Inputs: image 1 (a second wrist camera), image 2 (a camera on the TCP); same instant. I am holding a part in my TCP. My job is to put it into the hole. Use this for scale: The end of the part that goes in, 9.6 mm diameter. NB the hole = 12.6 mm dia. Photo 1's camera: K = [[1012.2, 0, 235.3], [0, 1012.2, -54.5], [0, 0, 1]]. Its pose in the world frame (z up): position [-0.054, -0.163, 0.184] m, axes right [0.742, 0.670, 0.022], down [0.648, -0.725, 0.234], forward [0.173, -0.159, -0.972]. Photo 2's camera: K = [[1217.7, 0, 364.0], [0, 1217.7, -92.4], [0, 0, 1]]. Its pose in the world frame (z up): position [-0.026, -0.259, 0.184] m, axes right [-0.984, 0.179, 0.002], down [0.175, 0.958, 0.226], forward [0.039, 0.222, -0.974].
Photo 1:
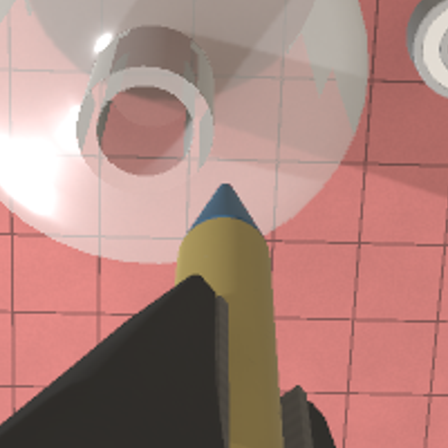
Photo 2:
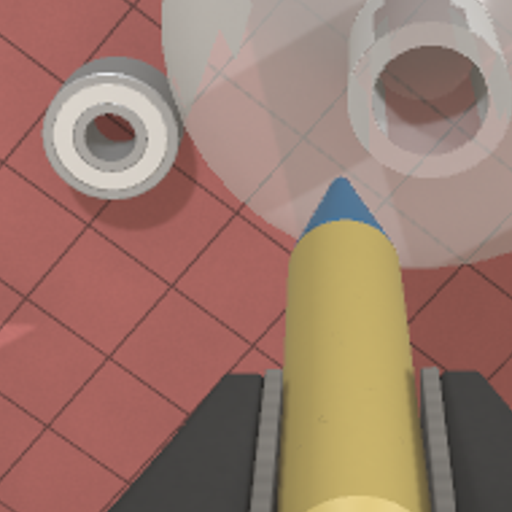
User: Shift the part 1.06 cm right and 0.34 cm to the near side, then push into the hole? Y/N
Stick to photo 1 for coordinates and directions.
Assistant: No. That move goes the wrong way. Move the part 1.06 cm left and 0.34 cm to the near side. Then push it straight in.
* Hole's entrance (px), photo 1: [145, 131]
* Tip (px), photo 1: [225, 190]
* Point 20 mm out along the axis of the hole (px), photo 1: [133, 206]
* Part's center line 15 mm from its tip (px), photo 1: [224, 251]
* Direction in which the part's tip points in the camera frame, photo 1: [0.00, -0.21, 0.98]
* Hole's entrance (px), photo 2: [430, 101]
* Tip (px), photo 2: [340, 185]
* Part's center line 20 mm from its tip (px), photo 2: [344, 290]
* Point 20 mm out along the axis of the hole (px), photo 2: [442, 184]
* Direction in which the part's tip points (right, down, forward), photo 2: [-0.04, -0.23, 0.97]
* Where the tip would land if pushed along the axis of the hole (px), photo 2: [341, 150]
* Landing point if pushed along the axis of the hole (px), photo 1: [224, 159]
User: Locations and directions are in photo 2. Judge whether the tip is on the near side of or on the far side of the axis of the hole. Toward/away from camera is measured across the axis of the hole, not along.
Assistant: Far side
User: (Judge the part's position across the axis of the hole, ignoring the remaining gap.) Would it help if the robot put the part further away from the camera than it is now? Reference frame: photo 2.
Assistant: No
